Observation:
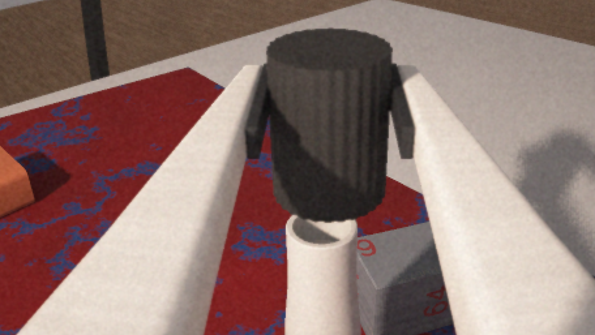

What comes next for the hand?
Move the held cap 1.6 mm left and 3.6 mm farther from the camera. Then push it straight on.
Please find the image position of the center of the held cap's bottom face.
(329, 189)
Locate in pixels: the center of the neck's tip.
(321, 225)
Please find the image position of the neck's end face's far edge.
(321, 205)
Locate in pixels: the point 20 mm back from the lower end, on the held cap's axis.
(329, 99)
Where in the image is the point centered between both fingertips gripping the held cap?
(330, 75)
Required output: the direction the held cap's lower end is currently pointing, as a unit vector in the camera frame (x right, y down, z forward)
[0.00, 0.95, 0.30]
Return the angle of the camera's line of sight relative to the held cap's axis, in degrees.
56
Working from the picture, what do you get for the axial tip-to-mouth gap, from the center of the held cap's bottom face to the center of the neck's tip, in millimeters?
12.1
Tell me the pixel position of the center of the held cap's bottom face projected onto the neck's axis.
(321, 179)
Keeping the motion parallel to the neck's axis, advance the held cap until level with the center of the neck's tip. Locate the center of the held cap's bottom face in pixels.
(329, 235)
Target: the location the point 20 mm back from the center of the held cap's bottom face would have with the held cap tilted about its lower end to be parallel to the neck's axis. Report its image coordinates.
(329, 99)
